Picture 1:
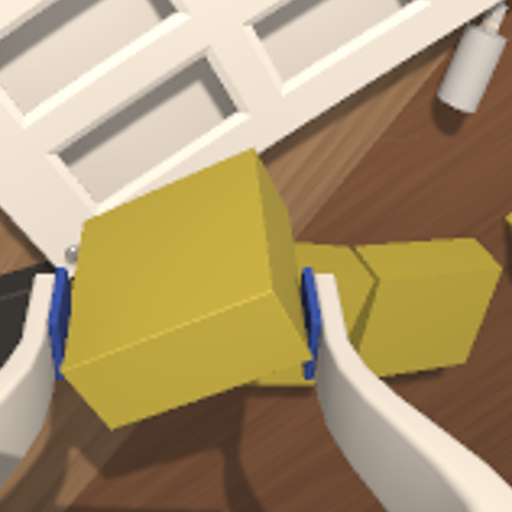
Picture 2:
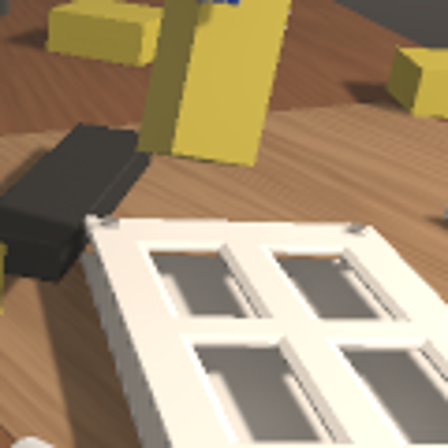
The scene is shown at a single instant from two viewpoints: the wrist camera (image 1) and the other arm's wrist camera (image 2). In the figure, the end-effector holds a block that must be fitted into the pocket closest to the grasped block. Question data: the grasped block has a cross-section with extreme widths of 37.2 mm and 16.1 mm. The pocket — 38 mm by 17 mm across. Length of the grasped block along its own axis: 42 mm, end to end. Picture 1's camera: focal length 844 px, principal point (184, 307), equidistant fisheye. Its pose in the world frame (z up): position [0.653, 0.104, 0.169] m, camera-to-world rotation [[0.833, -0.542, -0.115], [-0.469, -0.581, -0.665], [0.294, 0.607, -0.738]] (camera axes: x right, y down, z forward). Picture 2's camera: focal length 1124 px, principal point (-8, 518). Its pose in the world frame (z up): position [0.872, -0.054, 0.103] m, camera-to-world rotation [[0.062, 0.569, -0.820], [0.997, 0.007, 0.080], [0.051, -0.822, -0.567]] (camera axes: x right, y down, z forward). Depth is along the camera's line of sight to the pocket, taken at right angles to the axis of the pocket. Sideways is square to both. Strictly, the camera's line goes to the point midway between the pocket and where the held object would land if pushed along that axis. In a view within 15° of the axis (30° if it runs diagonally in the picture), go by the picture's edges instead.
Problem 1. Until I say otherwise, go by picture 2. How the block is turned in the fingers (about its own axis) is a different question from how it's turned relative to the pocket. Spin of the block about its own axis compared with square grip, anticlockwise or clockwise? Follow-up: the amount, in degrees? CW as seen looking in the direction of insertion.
27° anticlockwise
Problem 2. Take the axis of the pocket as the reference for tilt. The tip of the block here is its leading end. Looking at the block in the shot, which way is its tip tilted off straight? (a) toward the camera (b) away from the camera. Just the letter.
a
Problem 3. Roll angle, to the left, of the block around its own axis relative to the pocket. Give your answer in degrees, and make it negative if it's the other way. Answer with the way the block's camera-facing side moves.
2
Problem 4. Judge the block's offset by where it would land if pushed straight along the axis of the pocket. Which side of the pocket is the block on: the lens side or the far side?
the far side
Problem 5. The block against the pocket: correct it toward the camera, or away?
toward the camera
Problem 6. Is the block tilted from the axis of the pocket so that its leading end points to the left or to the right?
Left
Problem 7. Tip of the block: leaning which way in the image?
Left
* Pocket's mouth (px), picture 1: (150, 133)
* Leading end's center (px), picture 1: (185, 214)
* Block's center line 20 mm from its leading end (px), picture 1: (185, 278)
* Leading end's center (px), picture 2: (190, 158)
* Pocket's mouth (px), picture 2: (200, 276)
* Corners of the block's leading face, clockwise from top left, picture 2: (136, 151), (171, 153), (253, 167), (207, 163)
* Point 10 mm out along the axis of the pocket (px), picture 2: (207, 232)
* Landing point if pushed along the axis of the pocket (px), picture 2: (173, 271)
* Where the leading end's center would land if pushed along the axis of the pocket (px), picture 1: (152, 157)
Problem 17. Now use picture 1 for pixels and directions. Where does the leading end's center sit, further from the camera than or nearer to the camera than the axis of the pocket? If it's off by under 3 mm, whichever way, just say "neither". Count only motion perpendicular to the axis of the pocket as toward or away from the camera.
Further
